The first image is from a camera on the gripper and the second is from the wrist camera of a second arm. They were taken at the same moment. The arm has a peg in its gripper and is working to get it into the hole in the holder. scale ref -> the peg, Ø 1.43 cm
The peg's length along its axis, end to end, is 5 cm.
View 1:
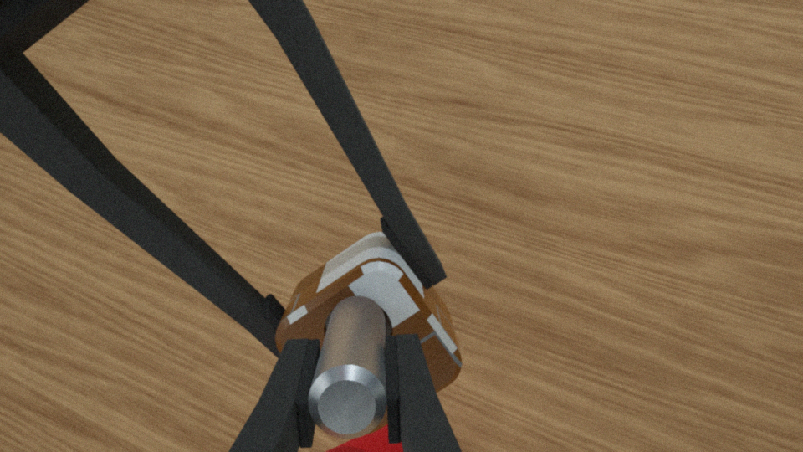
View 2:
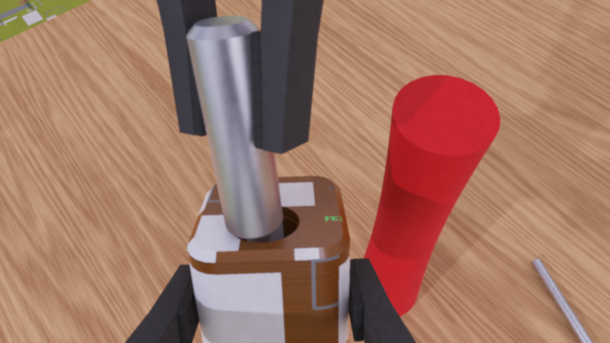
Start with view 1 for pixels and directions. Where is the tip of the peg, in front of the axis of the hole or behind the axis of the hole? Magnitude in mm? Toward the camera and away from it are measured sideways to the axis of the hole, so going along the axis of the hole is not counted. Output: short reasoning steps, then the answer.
View 1: tip at (357, 320), hole at (358, 331)
View 2: tip at (255, 226), hole at (264, 222)
Let g be the gap along the axis, d the offset away from view 1's camera, and s the offset to the right in view 1
s ≈ -0.4 mm
In view 1 it looks -2.9 mm out along the axis: 0.41 g + 0.91 d = -2.9
In view 2 it looks -0.9 mm out along the axis: 0.85 g + 0.35 d + 0.39 s = -0.9
Solving: g = 0.5 mm, d = -3.4 mm
=> In front, 3.4 mm
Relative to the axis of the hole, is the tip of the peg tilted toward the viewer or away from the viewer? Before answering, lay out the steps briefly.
Tip at (357, 320)
30 mm back along its center line: (352, 364)
If it were straight, that would be at (351, 375)
The difference has a component of 11.1 px toward the viewer
At about 4.3 px/mm, that's 11.1 / 4.3 = 2.6 mm
Its rear end leans asin(2.6 / 30) = 5° that way, so its tip points away from the viewer
=> Away
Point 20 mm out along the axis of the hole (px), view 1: (354, 367)
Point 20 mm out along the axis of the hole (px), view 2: (258, 150)
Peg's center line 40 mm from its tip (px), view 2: (229, 70)
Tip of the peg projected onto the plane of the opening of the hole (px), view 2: (255, 228)
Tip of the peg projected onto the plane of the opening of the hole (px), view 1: (358, 319)
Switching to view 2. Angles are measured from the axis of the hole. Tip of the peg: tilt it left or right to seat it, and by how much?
Left by 4°
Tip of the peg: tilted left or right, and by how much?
Right by 4°
